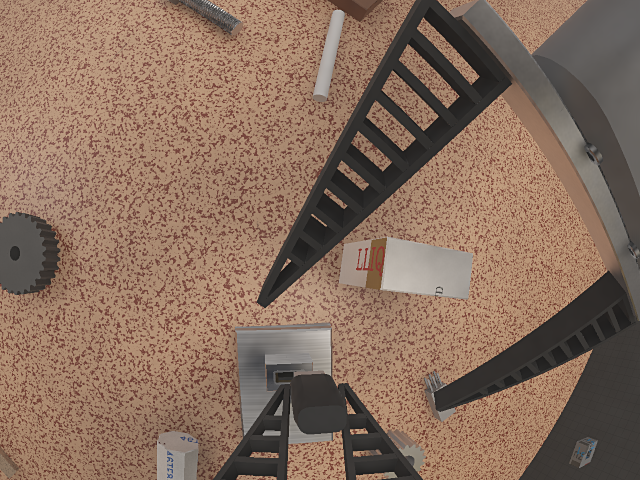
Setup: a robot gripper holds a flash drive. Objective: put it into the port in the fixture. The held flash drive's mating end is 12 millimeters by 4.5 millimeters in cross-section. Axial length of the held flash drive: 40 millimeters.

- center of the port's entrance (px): [289, 377]
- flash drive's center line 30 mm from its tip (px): [318, 406]
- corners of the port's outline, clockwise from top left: [275, 372], [303, 371], [304, 381], [275, 382]
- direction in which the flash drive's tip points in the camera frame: [-0.13, 0.07, 0.99]
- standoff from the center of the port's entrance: 12.7 mm
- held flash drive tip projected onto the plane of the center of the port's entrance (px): [305, 366]
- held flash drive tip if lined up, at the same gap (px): [291, 387]
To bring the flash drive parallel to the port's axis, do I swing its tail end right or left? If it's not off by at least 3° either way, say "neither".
neither
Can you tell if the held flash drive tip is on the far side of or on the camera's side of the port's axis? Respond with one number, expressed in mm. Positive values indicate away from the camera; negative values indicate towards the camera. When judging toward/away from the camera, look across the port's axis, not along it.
-2.7
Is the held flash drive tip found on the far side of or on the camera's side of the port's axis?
camera's side
